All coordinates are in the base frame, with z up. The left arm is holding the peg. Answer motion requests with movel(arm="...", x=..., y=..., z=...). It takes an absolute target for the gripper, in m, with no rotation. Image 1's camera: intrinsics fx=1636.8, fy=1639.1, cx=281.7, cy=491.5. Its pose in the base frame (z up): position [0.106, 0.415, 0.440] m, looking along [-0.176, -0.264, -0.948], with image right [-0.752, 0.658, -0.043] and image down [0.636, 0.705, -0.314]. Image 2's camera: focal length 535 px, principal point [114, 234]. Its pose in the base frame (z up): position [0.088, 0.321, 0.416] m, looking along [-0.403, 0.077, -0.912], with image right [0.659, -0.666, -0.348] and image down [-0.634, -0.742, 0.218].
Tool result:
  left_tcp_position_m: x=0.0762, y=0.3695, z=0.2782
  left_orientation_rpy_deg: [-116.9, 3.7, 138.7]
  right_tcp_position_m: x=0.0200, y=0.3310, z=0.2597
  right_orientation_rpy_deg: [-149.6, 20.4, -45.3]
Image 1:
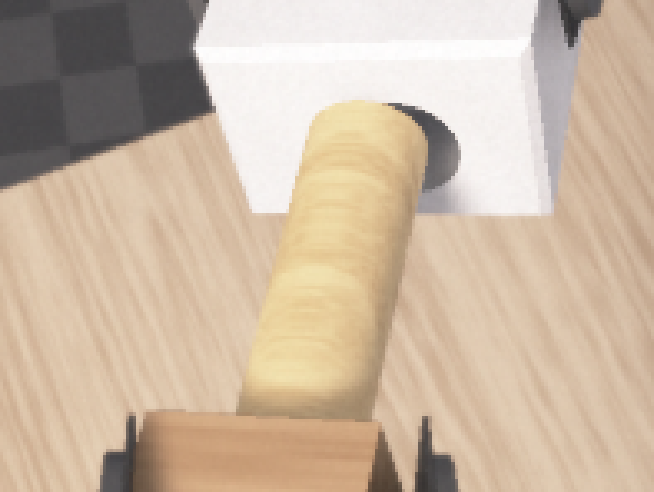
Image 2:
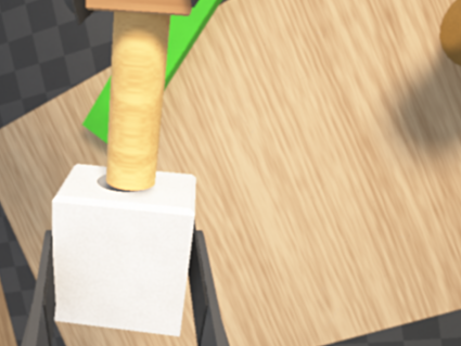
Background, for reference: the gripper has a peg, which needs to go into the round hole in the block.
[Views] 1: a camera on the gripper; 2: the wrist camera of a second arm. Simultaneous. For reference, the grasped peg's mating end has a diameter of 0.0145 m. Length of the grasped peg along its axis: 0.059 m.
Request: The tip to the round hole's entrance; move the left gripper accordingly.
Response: movel(arm="left", x=0.0732, y=0.3714, z=0.2757)
